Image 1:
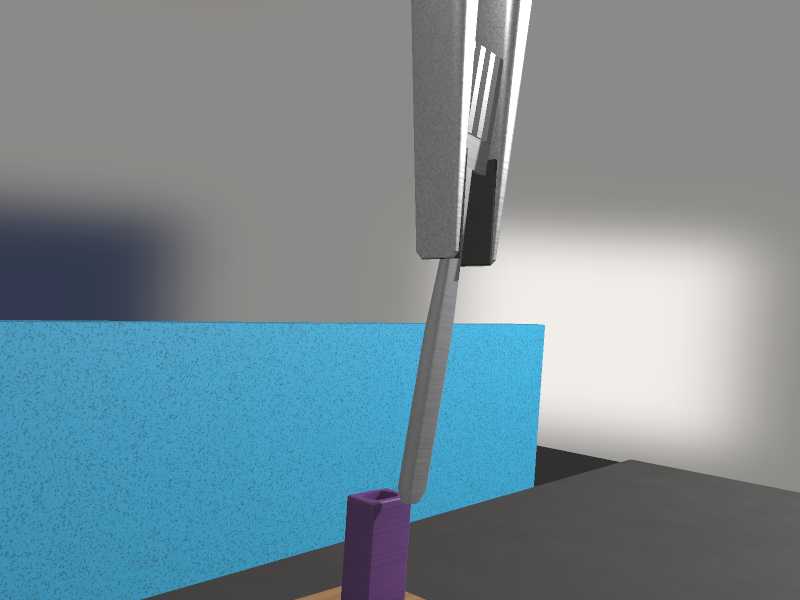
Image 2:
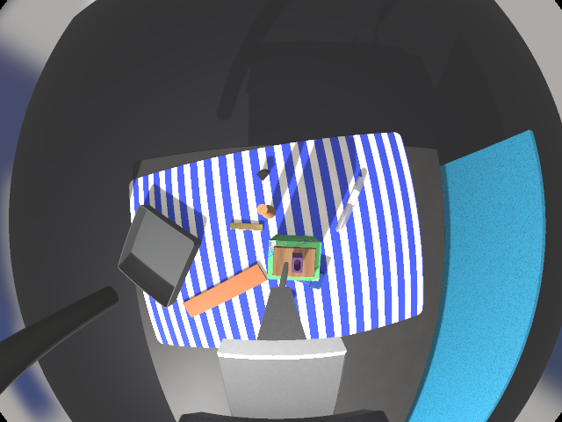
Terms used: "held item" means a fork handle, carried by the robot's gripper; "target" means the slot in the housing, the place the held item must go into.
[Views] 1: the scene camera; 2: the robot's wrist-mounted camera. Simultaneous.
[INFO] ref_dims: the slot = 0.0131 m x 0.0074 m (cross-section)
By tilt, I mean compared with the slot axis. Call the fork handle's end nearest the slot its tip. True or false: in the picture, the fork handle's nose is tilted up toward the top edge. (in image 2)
True

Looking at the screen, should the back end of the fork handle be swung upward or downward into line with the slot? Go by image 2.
upward

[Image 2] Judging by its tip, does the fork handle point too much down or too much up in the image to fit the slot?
up

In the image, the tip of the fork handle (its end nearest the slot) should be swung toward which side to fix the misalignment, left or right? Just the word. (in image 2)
left

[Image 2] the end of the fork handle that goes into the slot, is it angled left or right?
right

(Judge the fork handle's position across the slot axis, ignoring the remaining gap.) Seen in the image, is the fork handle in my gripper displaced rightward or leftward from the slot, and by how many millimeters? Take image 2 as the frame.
Leftward, 12 mm
